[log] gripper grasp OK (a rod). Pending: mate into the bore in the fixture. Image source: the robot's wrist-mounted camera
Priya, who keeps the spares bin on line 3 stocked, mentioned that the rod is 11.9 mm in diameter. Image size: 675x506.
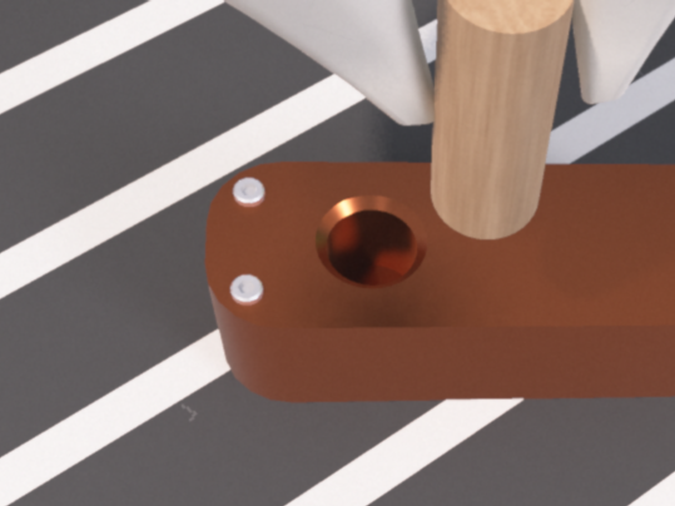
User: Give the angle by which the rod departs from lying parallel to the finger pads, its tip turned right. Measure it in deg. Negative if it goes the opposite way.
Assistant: -11
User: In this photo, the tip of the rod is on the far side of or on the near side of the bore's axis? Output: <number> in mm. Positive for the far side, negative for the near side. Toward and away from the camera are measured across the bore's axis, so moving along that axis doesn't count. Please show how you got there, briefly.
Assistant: Tip at (485, 191), bore at (371, 241)
Gap along the axis ≈ 31.7 mm
Pushed straight in, it lands at (471, 337)
Its miss has a component of 92.4 px to the near side
Scale that way ≈ 6.46 px/mm
Offset = 92.4 / 6.46 = 14.3 mm
=> -14.3
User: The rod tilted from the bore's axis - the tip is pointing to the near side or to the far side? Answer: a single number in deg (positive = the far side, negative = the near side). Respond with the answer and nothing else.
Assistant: 5
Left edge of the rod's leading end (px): (430, 188)
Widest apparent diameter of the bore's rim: 91 px
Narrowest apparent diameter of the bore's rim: 76 px
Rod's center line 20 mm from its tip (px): (496, 82)
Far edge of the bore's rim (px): (373, 203)
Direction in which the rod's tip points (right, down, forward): [-0.12, 0.33, 0.94]
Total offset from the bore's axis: 19.6 mm
